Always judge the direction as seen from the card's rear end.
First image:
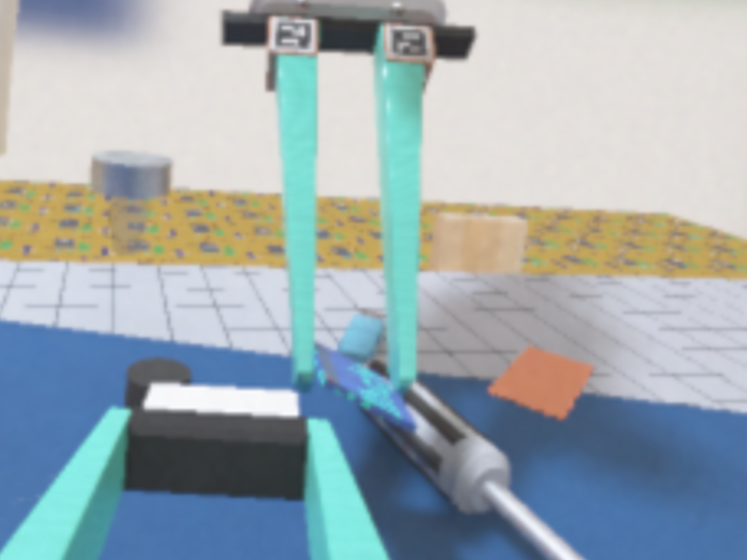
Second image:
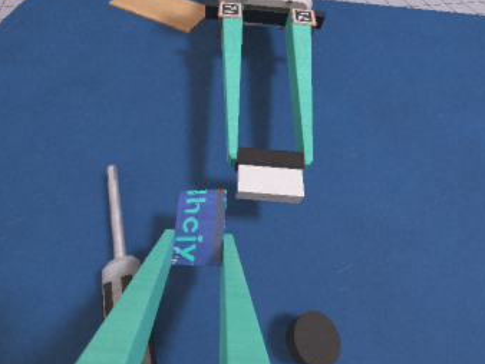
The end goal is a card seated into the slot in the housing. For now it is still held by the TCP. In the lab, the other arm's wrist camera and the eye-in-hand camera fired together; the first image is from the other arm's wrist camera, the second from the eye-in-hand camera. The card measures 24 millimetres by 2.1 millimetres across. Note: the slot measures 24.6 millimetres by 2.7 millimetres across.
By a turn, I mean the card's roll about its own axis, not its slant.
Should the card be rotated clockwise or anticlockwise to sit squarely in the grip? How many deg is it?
24° clockwise
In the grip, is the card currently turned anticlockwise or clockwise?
anticlockwise
